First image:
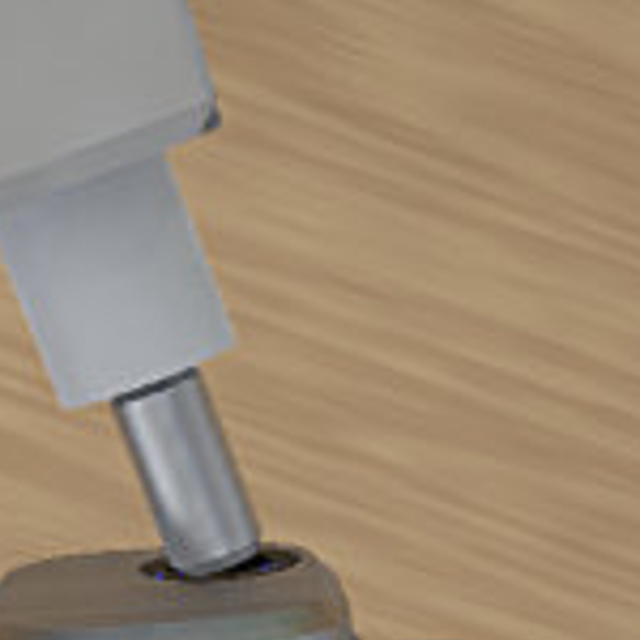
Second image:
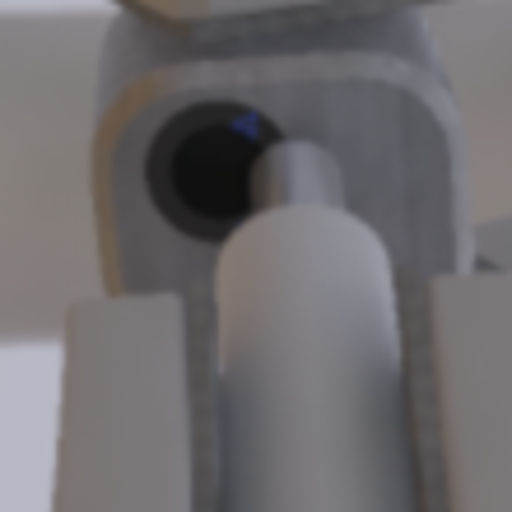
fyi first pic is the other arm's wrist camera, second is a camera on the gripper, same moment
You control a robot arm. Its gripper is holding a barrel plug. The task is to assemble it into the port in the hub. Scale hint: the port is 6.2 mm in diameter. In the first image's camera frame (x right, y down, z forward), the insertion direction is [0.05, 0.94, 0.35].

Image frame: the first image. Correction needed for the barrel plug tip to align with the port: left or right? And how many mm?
Left, 0.2 mm

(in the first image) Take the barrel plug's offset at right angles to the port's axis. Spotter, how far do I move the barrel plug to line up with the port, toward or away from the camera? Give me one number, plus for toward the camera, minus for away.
-4.7 mm

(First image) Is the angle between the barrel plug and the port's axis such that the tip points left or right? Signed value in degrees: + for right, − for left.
+17

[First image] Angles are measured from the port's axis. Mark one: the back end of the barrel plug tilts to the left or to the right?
left

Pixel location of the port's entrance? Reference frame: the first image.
x=220, y=564

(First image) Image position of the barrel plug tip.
x=223, y=562

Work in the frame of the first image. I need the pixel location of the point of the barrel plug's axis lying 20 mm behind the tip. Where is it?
x=86, y=211

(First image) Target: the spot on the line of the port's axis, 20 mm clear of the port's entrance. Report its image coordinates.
x=190, y=203

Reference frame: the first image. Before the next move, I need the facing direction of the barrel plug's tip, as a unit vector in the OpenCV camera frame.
[0.34, 0.88, 0.34]

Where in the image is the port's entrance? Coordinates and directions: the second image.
x=220, y=172

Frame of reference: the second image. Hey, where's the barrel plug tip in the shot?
x=295, y=171

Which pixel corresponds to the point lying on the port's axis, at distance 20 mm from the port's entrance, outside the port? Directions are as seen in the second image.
x=226, y=280

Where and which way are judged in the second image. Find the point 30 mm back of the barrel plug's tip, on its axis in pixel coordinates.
x=319, y=485

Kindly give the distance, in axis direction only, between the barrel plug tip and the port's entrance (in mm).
1.0 mm

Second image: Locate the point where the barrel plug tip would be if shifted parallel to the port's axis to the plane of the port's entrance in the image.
x=294, y=166

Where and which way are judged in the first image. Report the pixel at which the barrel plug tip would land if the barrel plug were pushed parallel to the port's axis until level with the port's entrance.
x=224, y=580
